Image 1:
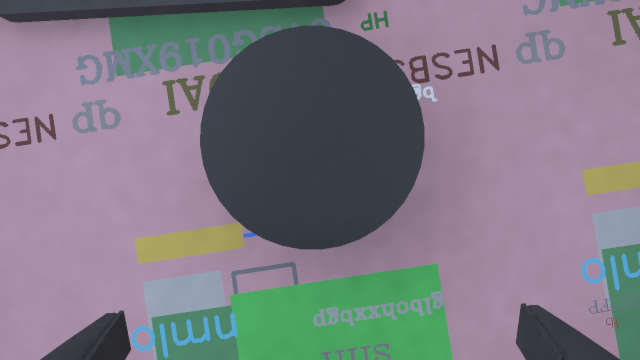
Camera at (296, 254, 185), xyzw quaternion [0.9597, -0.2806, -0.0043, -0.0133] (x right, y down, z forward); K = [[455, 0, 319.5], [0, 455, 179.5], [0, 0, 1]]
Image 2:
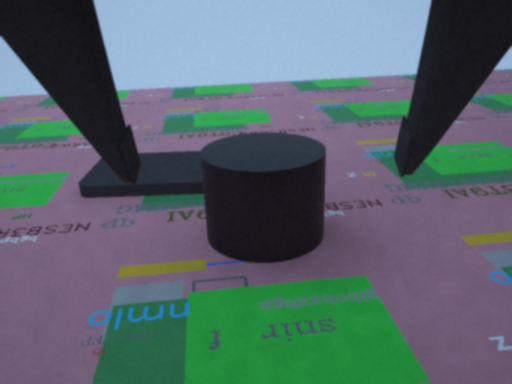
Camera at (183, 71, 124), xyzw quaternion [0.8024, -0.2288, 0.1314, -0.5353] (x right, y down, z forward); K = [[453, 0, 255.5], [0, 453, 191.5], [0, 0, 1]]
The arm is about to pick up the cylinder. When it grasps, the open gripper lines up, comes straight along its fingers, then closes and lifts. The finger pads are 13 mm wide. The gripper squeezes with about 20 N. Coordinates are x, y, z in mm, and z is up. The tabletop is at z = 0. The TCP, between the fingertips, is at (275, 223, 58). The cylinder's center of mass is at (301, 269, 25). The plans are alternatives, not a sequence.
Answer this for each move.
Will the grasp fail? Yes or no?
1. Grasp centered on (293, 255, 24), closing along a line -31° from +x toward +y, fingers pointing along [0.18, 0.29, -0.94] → No
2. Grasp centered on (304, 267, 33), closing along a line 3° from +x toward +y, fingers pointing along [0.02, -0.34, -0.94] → No
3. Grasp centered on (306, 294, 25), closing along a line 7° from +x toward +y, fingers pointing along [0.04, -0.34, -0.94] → Yes
